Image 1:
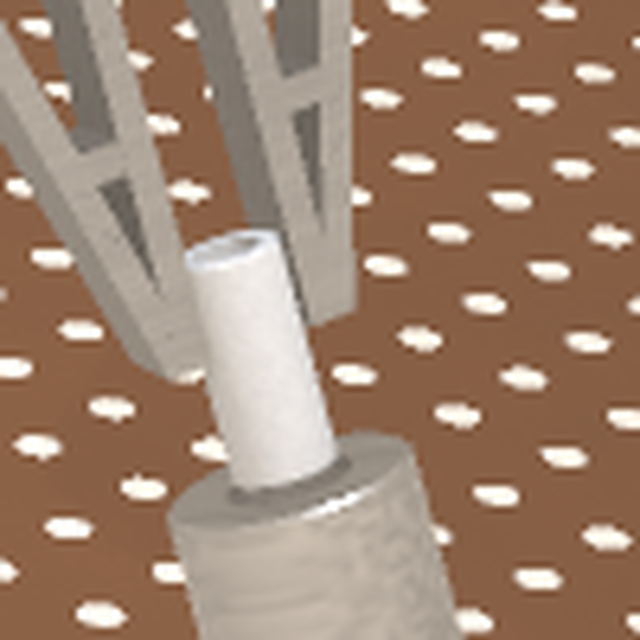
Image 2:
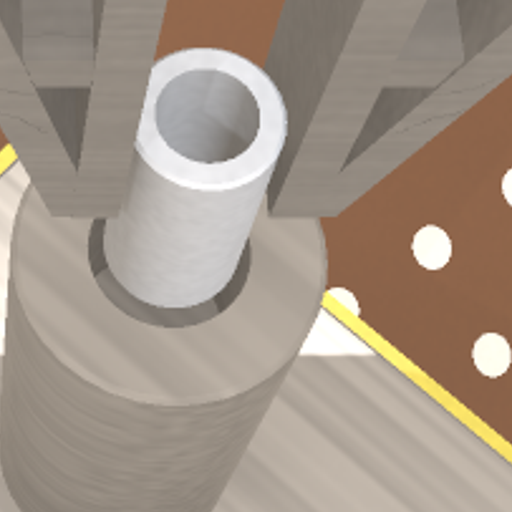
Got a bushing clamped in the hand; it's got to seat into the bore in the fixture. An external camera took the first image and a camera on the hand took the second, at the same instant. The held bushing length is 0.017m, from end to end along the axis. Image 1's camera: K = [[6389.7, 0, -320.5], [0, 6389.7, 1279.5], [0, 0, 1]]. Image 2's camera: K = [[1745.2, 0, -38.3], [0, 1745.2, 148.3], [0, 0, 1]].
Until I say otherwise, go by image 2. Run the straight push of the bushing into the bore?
Yes. It's lined up and straight, so slide it straight in.
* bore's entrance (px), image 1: (288, 480)
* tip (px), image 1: (285, 467)
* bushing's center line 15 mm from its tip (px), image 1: (232, 275)
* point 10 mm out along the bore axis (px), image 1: (253, 353)
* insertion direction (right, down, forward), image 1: [0.29, 0.88, 0.37]
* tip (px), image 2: (171, 243)
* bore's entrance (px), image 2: (169, 250)
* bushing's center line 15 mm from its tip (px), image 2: (202, 133)
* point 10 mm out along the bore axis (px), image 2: (189, 181)
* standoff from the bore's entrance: 1.0 mm
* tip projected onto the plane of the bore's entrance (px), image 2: (169, 250)
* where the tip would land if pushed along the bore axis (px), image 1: (288, 480)
